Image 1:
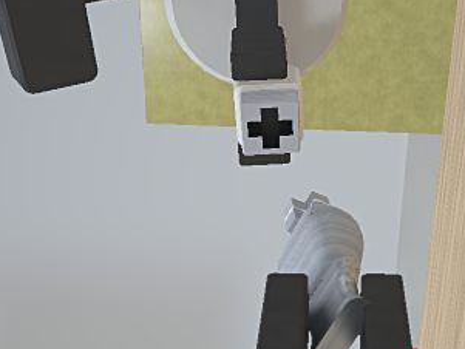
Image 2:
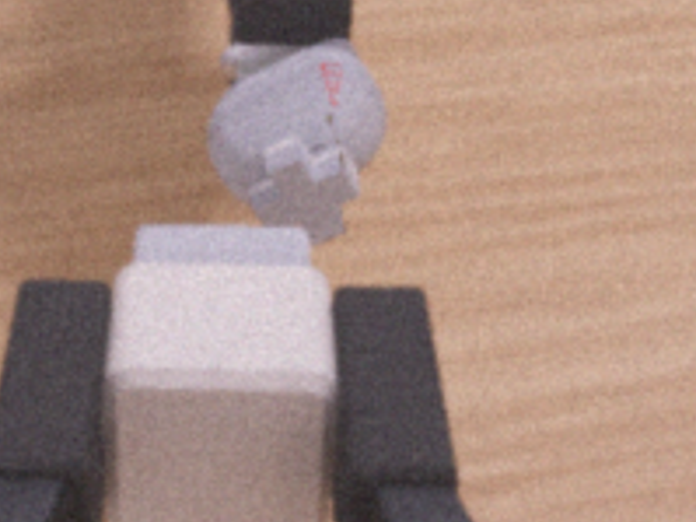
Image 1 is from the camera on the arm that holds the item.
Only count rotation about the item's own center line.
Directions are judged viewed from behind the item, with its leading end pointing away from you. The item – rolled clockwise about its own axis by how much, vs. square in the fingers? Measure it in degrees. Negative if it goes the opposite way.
+29

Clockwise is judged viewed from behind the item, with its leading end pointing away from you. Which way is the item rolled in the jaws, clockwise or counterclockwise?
Clockwise

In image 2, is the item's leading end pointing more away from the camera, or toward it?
Toward

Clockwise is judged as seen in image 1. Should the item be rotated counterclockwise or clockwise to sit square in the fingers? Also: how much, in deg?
Counterclockwise, 29 degrees
